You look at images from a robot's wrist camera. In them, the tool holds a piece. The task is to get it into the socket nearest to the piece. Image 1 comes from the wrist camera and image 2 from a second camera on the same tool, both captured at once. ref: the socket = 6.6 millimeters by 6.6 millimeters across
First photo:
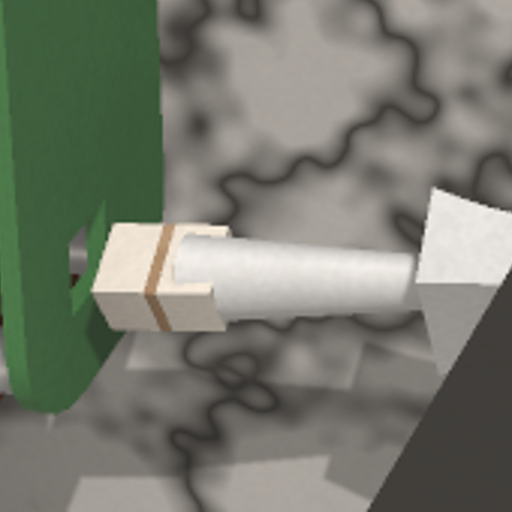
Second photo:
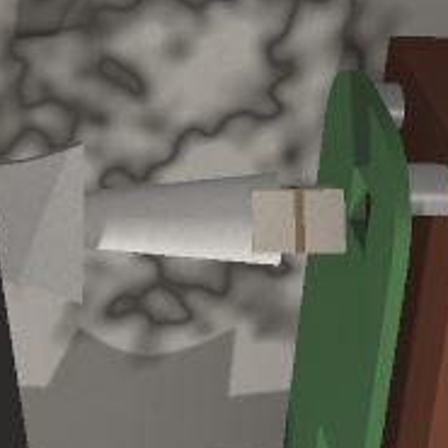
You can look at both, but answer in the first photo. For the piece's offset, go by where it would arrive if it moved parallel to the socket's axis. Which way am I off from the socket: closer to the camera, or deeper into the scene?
Closer to the camera.
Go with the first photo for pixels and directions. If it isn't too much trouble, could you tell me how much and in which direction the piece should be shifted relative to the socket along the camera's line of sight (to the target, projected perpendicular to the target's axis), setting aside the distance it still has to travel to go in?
1.5 mm away from the camera
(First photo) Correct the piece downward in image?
No
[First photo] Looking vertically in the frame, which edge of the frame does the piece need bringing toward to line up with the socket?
The top edge
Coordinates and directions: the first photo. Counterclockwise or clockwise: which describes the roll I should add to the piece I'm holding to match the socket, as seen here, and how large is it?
Clockwise, 28°.
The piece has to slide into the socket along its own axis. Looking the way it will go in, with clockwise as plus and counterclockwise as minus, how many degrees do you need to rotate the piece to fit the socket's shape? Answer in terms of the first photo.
+28°
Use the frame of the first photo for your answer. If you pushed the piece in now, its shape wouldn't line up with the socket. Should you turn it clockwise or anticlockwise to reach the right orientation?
Turn it clockwise.
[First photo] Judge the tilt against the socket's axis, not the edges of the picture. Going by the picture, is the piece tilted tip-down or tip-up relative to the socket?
tip-down
